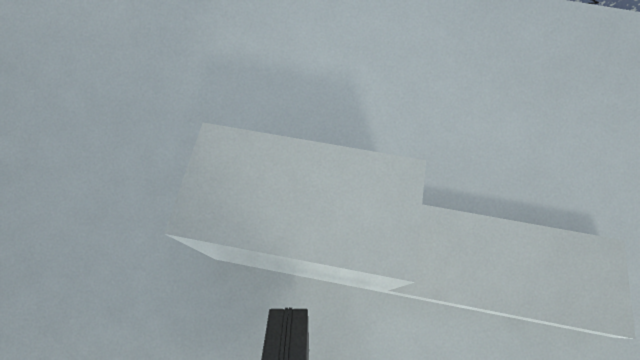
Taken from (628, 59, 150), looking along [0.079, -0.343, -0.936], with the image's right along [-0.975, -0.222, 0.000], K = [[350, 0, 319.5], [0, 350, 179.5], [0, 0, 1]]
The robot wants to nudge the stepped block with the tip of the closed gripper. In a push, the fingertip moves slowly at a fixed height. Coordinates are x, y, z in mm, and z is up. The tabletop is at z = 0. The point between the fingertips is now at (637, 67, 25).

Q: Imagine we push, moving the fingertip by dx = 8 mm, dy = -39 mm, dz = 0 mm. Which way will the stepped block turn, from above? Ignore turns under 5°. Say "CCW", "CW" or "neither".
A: CW

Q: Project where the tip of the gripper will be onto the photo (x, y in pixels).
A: (294, 213)

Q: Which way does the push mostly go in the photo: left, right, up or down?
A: up

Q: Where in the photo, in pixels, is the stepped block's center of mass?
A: (349, 229)

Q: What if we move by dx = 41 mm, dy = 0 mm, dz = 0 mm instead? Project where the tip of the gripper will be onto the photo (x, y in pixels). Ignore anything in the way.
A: (172, 299)

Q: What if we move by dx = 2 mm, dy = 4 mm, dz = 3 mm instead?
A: (281, 340)

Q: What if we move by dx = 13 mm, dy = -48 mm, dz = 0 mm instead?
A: (288, 187)

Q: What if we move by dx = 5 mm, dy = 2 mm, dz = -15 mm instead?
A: (279, 331)

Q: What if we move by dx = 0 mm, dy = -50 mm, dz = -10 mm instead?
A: (323, 196)
